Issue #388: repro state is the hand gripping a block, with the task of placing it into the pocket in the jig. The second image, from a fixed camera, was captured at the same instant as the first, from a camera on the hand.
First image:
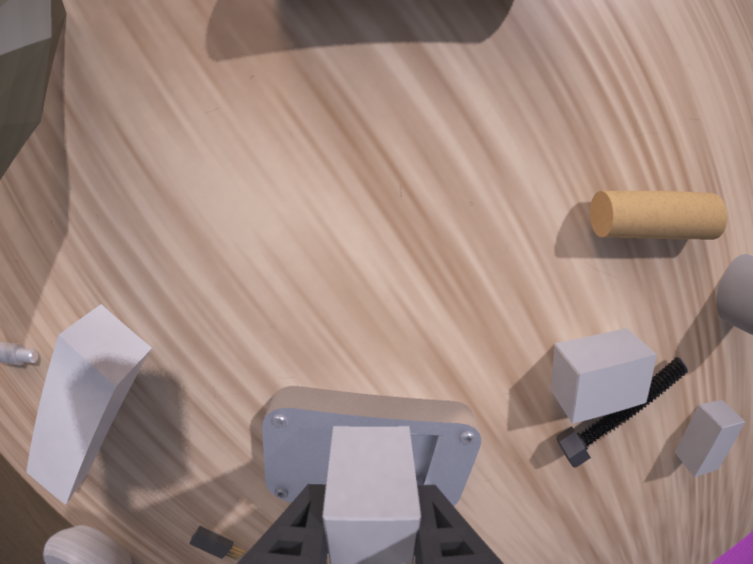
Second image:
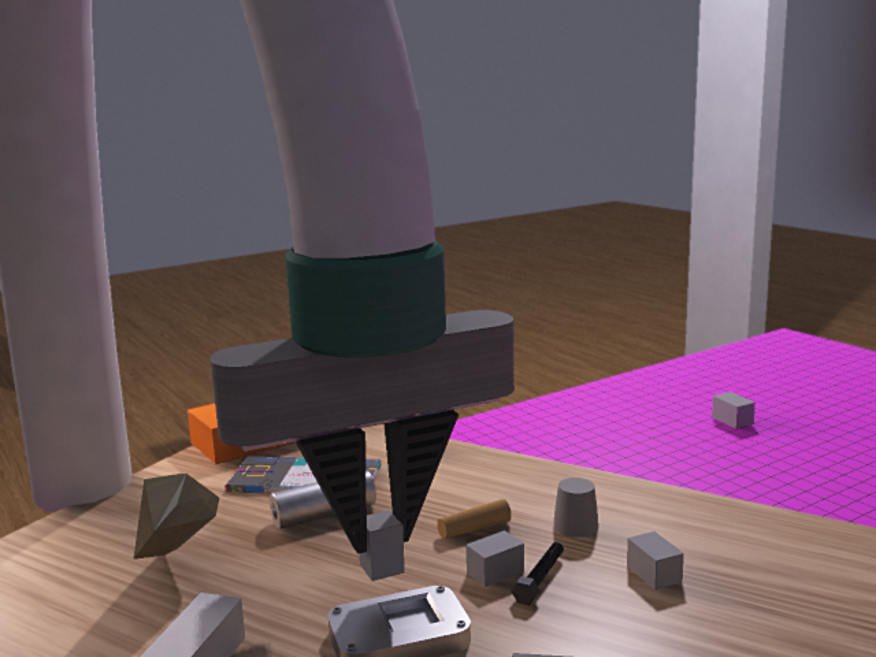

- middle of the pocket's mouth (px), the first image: (393, 464)
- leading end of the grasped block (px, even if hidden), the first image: (371, 452)
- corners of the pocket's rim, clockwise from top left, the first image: (359, 433), (439, 439), (423, 490), (351, 486)
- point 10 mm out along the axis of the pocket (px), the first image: (395, 488)
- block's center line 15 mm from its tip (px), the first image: (371, 496)
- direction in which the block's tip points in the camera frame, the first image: [-0.01, -0.33, 0.94]
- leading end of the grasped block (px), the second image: (382, 569)
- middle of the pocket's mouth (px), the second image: (410, 611)
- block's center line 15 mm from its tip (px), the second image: (380, 543)
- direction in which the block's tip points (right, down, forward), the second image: [0.03, 0.96, 0.27]
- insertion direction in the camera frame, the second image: [0.03, 0.96, 0.28]
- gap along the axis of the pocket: 15.2 mm
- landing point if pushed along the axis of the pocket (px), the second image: (383, 595)
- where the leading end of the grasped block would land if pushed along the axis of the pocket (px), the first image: (371, 415)
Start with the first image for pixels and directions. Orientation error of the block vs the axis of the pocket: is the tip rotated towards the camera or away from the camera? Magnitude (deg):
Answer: 0.2 deg away
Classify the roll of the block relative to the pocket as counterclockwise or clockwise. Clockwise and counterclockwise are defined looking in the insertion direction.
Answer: counterclockwise
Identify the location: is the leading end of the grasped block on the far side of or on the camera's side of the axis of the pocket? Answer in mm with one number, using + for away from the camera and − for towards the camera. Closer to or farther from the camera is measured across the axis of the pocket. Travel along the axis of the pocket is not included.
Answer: -20.9
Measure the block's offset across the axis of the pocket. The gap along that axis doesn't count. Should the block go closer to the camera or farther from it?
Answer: Farther
